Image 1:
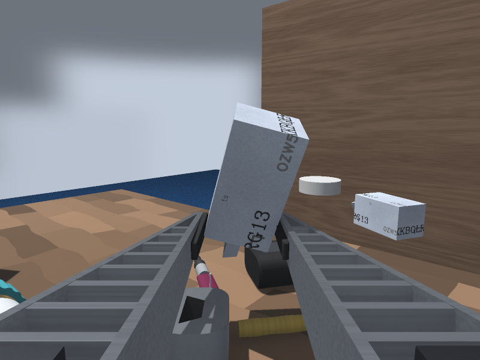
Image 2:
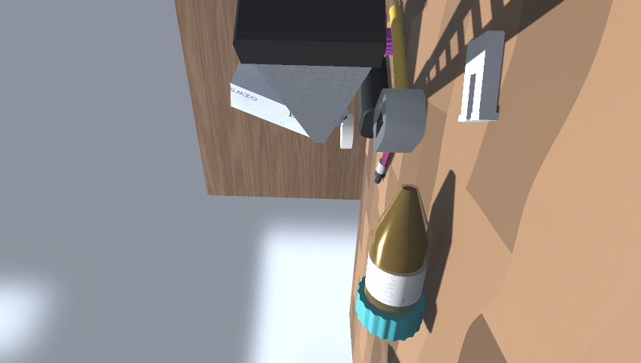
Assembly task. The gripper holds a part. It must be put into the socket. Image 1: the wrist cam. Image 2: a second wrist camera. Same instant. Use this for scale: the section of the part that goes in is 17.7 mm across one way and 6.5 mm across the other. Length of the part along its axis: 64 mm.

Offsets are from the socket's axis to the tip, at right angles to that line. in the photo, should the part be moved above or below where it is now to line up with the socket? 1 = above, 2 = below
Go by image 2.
2
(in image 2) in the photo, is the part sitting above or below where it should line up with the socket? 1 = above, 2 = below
1
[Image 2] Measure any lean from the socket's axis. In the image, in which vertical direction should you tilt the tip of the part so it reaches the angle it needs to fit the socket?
Up
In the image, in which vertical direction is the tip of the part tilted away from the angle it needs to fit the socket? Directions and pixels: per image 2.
Down
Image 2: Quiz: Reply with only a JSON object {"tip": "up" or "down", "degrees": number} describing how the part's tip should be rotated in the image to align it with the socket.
{"tip": "up", "degrees": 20}
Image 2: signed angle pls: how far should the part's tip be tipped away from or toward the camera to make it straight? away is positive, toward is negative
-9°
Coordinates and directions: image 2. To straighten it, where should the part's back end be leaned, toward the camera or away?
It should be leaned away from the camera.
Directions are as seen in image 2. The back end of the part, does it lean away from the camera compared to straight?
No
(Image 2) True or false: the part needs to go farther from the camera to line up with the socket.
False
